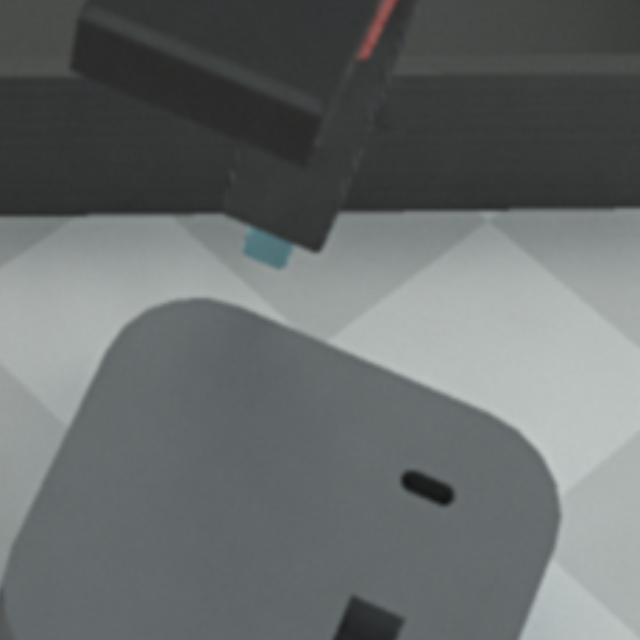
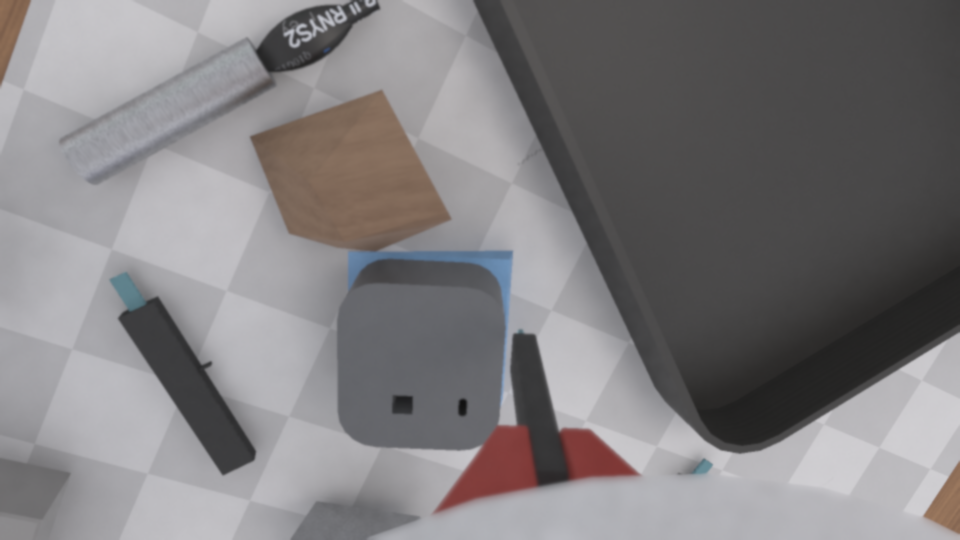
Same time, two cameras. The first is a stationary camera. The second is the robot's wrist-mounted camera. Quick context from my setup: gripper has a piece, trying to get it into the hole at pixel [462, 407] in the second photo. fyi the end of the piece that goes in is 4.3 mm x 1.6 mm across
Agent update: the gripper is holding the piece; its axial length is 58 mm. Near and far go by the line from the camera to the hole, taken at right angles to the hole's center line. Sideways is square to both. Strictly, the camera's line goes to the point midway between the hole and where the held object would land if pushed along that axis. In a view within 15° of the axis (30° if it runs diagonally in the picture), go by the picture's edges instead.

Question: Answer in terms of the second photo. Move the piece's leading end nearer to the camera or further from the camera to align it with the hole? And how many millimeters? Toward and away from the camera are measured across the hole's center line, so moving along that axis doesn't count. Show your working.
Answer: The second photo: tip at (520, 337), hole at (462, 407)
The first photo: tip at (264, 255), hole at (427, 487)
Let g be the gap along the axis, d the offset away from the second photo's camera, and s the offset to the right in the second photo
s ≈ 14.2 mm
In the second photo it looks -15.6 mm out along the axis: 0.48 g + 0.87 d - 0.08 s = -15.6
In the first photo it looks -21.9 mm across the axis (right is positive): 0.98 d - 0.22 s = -21.9
Solving: g = 4.6 mm, d = -19.2 mm
So: Further, 19.2 mm
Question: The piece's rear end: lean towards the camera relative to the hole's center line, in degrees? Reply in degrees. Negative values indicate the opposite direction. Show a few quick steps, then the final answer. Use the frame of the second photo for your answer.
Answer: Tip at (520, 337)
50 mm back along its center line: (543, 466)
If it were straight, that would be at (543, 466)
The difference has a component of 0.0 px nearer to the camera
At about 5.84 px/mm, that's 0.0 / 5.84 = 0.0 mm
Its rear end leans asin(0.0 / 50) = 0° that way
So: 0
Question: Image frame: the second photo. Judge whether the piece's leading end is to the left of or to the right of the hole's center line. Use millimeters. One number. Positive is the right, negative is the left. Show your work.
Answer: Tip at (520, 337), hole at (462, 407)
Gap along the axis ≈ 5.1 mm
Pushed straight in, it lands at (518, 328)
Its miss has a component of 60.3 px to the right
Scale that way ≈ 4.26 px/mm
Offset = 60.3 / 4.26 = 14.2 mm
So: 14.2
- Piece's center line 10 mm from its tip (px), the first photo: (282, 204)
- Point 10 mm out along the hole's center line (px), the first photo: (452, 444)
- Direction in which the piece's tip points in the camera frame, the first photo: [-0.01, 0.43, 0.90]
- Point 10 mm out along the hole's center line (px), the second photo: (462, 429)
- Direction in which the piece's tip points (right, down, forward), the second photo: [-0.01, -0.27, 0.96]
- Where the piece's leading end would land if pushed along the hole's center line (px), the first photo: (256, 280)
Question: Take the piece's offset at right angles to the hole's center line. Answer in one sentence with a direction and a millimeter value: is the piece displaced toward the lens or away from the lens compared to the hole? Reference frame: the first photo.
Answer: It is displaced 11.9 mm away from the lens.
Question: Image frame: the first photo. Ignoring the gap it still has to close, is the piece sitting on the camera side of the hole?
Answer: No
